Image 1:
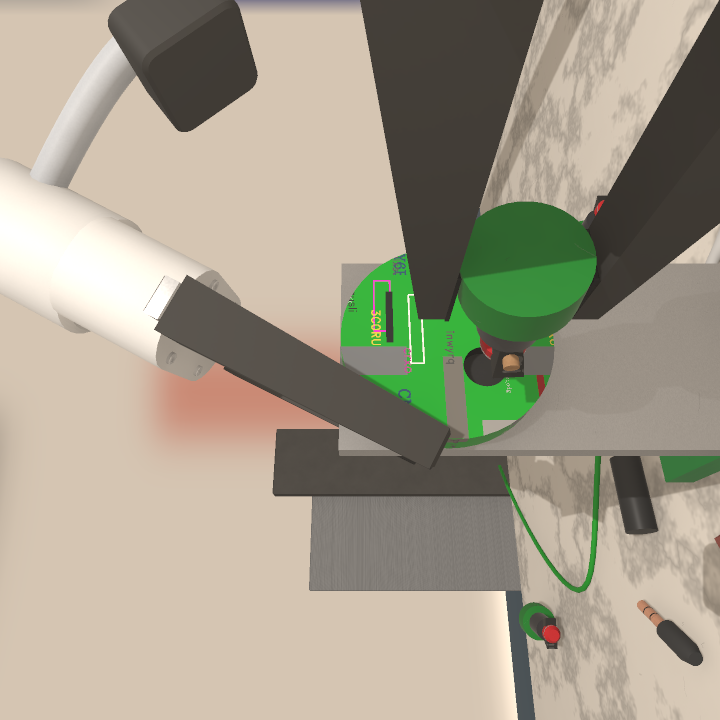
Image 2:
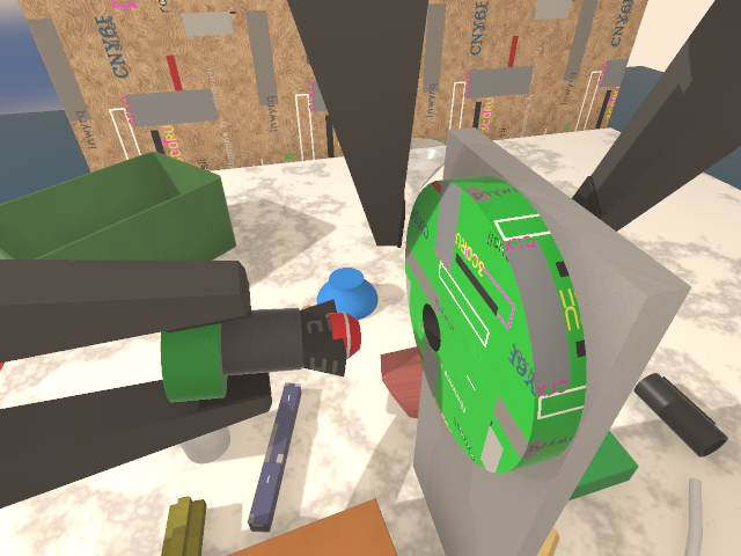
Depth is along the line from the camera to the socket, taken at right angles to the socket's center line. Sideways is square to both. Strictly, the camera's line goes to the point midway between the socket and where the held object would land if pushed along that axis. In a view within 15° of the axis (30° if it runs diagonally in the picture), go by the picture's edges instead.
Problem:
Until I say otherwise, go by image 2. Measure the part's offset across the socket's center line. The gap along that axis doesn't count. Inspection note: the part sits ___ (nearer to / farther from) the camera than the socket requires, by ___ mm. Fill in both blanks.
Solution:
Farther from, 3 mm
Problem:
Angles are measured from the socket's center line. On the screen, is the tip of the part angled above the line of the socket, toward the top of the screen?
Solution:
No
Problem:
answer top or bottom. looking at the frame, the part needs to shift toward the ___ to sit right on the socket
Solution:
bottom
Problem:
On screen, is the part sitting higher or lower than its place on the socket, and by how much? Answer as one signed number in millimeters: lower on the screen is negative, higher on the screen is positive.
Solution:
+2 mm
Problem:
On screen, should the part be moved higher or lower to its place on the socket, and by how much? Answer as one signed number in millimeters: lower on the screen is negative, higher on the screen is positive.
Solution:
-2 mm
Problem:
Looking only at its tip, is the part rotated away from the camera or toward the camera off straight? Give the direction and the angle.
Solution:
Away from the camera, 4°
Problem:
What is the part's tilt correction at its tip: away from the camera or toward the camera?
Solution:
The tip needs 4° toward the camera.
